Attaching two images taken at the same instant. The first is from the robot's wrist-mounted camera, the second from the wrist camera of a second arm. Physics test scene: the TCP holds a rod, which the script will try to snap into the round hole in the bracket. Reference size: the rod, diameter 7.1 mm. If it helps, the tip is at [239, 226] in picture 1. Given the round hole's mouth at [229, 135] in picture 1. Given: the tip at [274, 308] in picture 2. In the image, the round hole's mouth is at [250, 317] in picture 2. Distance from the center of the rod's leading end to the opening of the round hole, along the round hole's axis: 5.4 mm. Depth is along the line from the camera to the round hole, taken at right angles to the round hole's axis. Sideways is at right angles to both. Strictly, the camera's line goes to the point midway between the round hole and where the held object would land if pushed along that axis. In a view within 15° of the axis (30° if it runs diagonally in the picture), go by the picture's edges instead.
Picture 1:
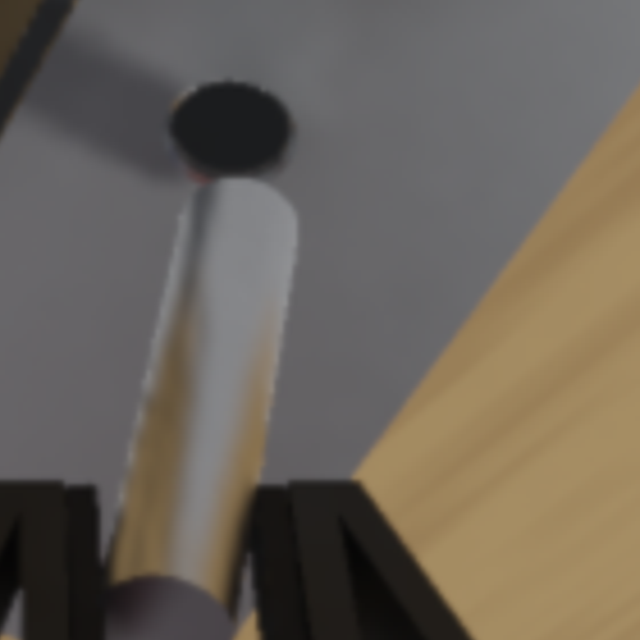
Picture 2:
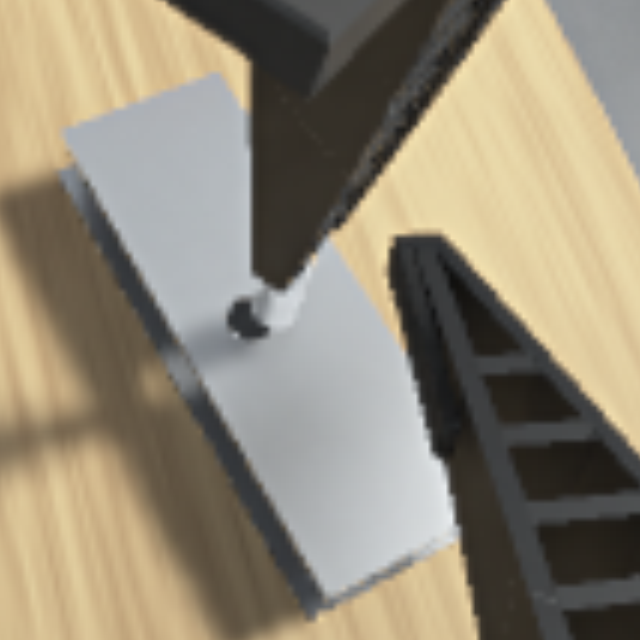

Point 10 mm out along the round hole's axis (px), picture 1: [221, 229]
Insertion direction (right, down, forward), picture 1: [0.13, -0.54, 0.83]
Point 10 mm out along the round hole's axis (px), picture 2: [260, 287]
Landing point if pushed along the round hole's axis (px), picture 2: [269, 323]
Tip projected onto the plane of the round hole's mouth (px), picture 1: [243, 176]
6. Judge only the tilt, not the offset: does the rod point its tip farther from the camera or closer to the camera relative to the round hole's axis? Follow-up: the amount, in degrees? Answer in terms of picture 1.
0 degrees
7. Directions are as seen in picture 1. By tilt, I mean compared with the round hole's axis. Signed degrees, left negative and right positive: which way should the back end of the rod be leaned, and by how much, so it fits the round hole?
+3°
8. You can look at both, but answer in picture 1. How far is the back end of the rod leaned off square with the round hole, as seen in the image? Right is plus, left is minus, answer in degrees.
-3°
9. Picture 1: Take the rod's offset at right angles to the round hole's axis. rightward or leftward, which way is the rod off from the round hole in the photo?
rightward
